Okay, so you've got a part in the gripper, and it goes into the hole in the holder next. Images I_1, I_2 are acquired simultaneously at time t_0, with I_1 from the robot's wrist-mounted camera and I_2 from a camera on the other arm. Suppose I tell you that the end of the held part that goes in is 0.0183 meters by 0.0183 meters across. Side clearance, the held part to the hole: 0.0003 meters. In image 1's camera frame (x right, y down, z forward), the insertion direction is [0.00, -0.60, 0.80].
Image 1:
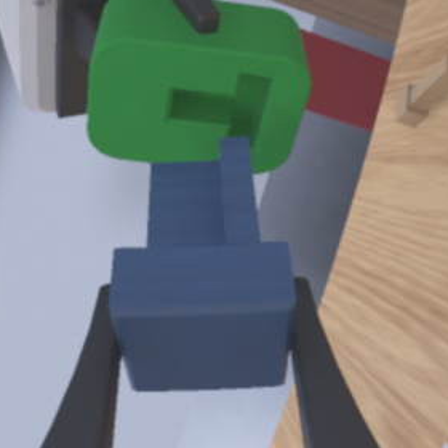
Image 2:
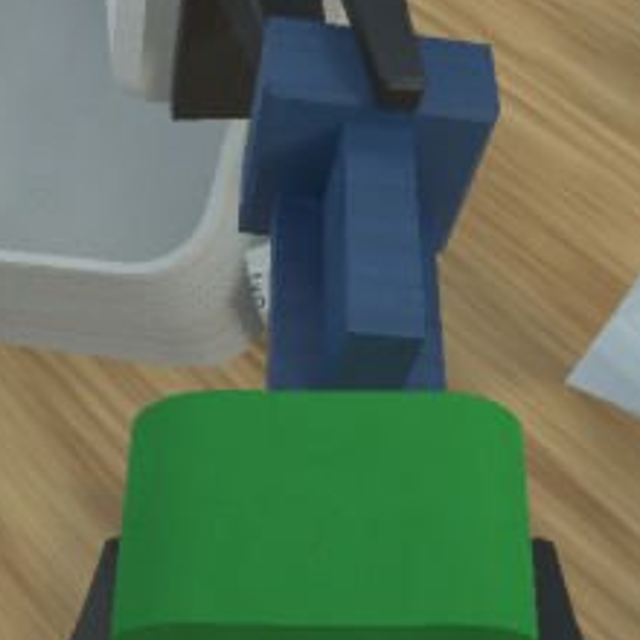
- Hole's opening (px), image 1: [217, 112]
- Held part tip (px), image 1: [200, 174]
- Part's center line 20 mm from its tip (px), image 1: [202, 257]
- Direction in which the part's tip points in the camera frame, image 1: [-0.03, -0.59, 0.80]
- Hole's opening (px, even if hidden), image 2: [319, 521]
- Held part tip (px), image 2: [368, 384]
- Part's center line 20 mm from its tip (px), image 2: [363, 227]
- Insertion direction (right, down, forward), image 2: [0.00, 0.77, -0.64]
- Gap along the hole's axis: 13.6 mm
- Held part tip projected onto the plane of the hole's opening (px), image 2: [369, 509]
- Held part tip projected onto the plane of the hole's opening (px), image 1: [200, 128]
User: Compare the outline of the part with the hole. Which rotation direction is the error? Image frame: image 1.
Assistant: Counterclockwise
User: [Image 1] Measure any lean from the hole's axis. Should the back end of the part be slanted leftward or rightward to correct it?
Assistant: It should be slanted leftward.
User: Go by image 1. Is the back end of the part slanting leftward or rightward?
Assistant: It slants rightward.
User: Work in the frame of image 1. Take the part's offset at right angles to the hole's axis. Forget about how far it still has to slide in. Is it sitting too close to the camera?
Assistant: No
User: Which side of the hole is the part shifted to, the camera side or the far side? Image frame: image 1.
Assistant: The far side, 4.2 mm.
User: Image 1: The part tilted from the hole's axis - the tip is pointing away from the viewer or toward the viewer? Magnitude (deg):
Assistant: Away, 1 degree
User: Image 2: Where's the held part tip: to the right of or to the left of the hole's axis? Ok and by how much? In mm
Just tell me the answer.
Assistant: Right, 4.7 mm
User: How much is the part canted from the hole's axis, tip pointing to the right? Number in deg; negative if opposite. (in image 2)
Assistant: 1
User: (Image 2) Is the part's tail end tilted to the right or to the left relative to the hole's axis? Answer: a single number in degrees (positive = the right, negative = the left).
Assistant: -1
